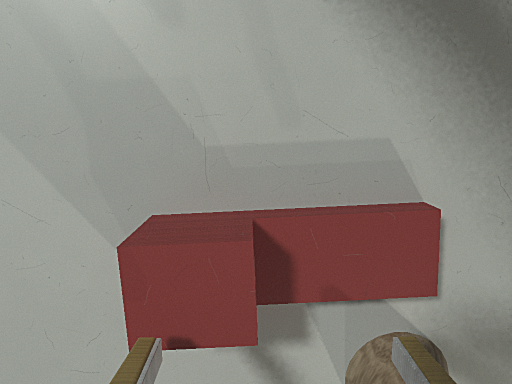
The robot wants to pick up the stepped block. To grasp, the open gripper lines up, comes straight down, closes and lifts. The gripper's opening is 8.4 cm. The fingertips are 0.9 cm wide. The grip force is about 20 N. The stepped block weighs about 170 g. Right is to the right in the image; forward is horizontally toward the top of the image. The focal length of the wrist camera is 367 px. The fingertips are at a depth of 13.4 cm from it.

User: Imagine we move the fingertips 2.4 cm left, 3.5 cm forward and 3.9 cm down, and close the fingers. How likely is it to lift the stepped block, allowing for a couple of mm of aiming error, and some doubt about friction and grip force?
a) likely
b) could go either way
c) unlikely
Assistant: a

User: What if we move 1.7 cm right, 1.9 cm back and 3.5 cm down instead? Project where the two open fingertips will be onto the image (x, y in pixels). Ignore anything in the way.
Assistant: (217, 341) and (396, 340)

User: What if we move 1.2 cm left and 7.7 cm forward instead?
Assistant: (113, 134) and (369, 135)
